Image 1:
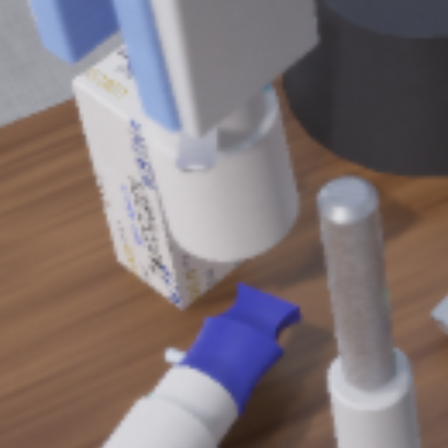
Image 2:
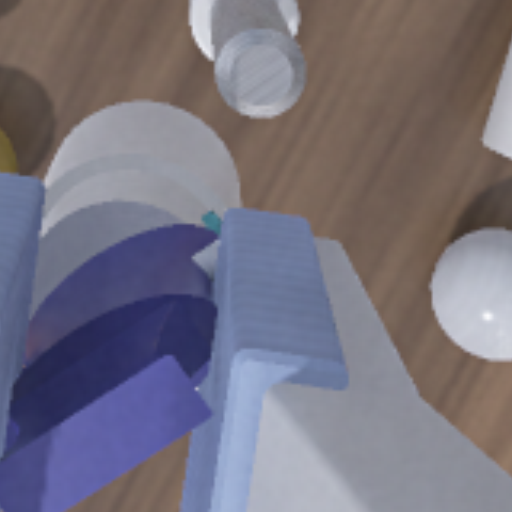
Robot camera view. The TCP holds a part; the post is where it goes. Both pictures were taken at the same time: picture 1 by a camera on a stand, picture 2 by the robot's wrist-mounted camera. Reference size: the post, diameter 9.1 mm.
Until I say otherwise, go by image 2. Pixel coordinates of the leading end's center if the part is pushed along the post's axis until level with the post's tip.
[143, 194]
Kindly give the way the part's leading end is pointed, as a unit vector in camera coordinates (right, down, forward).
[0.10, -0.10, 0.99]
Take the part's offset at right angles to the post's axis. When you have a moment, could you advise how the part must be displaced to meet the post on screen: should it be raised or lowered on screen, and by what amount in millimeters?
Raised, 12.2 mm
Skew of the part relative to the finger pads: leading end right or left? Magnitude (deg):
Right, 1°
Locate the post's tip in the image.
[261, 75]
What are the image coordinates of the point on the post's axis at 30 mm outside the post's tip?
[279, 138]
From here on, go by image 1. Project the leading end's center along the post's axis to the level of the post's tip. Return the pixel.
[234, 213]
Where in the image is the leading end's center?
[233, 211]
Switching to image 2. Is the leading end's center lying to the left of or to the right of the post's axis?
Left
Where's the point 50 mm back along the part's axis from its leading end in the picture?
[104, 396]
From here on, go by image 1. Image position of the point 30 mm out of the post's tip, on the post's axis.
[328, 47]
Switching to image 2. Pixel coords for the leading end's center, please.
[143, 195]
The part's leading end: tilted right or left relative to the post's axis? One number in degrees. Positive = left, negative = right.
-1
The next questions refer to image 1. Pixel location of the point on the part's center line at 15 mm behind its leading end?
[216, 142]
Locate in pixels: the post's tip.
[346, 193]
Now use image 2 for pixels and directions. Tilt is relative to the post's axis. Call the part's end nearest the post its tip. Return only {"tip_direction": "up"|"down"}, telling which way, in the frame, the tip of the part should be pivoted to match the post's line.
{"tip_direction": "down"}
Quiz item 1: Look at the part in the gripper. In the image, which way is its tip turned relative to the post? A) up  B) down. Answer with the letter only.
A
